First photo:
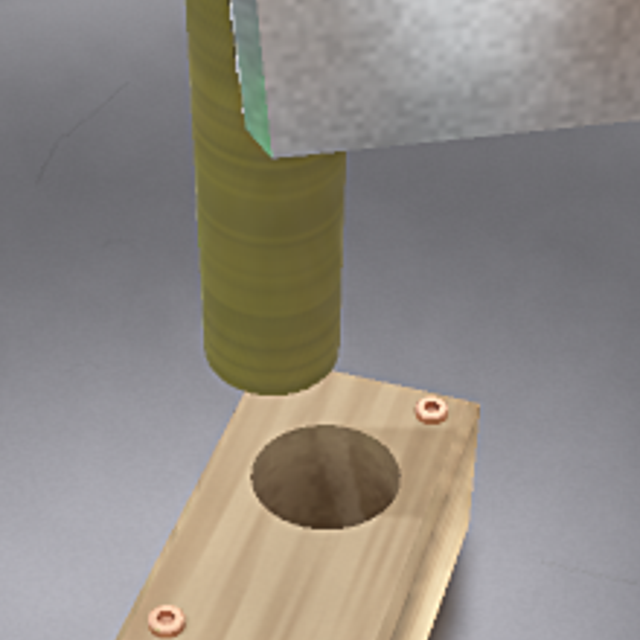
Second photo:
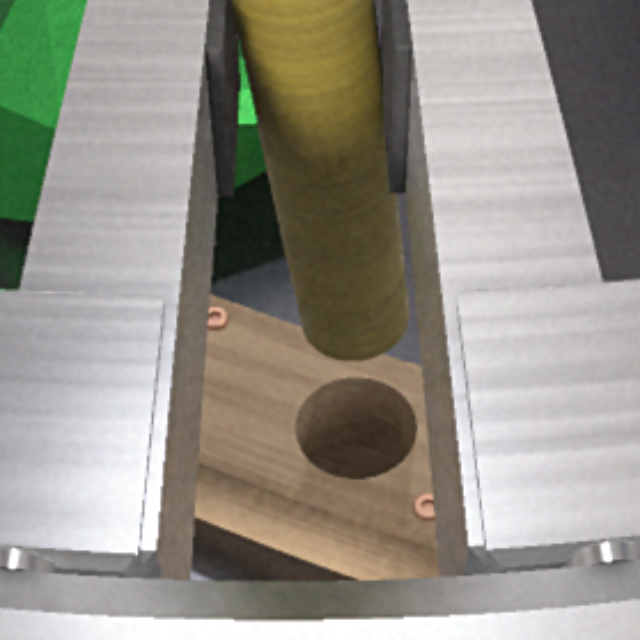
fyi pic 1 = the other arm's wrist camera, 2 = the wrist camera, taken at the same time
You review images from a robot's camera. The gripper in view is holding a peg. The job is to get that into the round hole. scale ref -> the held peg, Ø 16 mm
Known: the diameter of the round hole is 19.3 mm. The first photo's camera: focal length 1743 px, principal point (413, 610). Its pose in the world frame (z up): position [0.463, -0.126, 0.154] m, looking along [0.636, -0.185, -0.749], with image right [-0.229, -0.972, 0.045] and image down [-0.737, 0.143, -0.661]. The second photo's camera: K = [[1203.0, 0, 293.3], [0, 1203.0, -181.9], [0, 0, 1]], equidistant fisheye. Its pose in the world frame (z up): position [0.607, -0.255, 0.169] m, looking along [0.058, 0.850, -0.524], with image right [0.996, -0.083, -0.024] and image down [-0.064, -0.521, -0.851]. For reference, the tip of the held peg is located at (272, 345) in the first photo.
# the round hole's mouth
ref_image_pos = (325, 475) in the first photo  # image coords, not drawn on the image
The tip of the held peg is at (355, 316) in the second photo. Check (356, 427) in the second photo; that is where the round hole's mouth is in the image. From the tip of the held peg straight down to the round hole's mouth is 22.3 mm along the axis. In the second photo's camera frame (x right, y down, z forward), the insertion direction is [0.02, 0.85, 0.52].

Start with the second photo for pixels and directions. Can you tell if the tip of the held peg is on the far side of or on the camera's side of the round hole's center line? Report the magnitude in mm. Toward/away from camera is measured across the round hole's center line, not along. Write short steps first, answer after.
The second photo: tip at (355, 316), round hole at (356, 427)
The first photo: tip at (272, 345), round hole at (325, 475)
Let g be the gap along the axis, d the offset away from the second photo's camera, and s the offset to the right in the second photo
s ≈ -0.6 mm
In the second photo it looks 16.7 mm out along the axis: 0.49 g + 0.87 d = 16.7
In the first photo it looks 15.2 mm out along the axis: 0.72 g - 0.05 d + 0.7 s = 15.2
Solving: g = 22.2 mm, d = 6.7 mm
Answer: Far side, 6.7 mm
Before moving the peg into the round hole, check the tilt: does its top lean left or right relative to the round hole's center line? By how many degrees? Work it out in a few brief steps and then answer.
Tip at (355, 316)
50 mm back along its center line: (316, 80)
If it were straight, that would be at (360, 78)
The difference has a component of 43.4 px left
At about 8.41 px/mm, that's 43.4 / 8.41 = 5.2 mm
Its top leans asin(5.2 / 50) = 6° that way, so its tip points right
Answer: Left, 6 deg
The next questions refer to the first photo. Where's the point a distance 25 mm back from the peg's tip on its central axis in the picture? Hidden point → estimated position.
(270, 181)
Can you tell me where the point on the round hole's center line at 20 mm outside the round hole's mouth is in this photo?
(327, 356)
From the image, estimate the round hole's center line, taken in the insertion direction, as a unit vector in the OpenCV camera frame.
[-0.04, 0.66, 0.75]
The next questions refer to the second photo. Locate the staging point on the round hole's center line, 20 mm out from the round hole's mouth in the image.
(358, 361)
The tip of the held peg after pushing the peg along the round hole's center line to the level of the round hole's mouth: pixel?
(353, 392)
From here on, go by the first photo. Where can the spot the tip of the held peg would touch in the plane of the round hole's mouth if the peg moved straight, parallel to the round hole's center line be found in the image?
(274, 480)
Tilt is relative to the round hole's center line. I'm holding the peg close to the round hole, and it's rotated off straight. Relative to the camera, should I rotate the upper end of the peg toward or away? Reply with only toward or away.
away
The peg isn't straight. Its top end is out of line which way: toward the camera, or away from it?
toward
